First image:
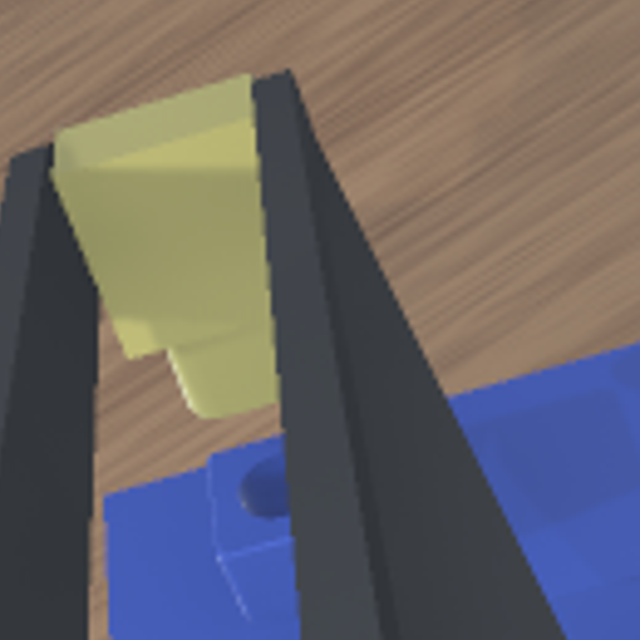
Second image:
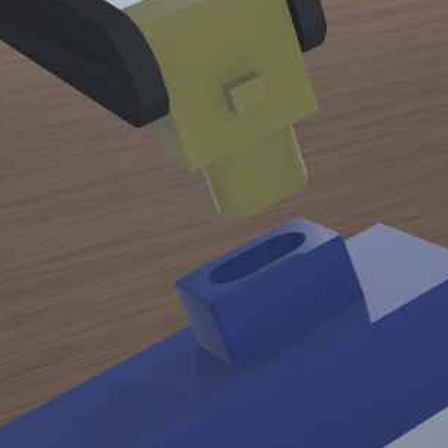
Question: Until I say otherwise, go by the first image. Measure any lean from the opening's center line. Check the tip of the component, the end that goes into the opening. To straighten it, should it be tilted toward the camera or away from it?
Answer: Away from it
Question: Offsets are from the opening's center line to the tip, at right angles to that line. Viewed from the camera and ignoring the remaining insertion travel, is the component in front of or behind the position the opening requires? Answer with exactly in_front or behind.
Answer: behind
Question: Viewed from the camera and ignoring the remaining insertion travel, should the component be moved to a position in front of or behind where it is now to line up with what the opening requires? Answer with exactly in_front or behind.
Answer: in_front
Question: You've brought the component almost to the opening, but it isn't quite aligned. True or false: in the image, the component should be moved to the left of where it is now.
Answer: False
